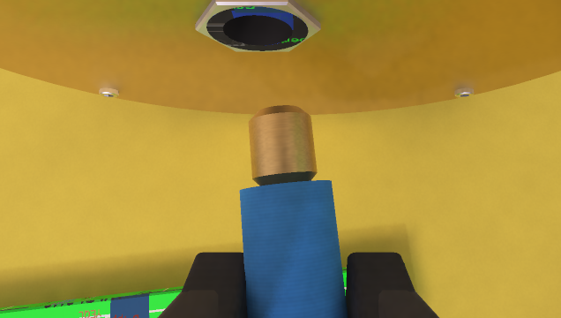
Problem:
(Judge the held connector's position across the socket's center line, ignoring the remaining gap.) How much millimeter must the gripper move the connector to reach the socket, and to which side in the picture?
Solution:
4.2 mm to the left
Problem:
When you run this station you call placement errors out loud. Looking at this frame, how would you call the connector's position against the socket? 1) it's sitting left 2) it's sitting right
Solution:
2
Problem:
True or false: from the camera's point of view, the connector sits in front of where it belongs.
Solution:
False
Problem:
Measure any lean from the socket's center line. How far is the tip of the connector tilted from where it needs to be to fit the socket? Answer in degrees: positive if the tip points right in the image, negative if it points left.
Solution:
-5.9°
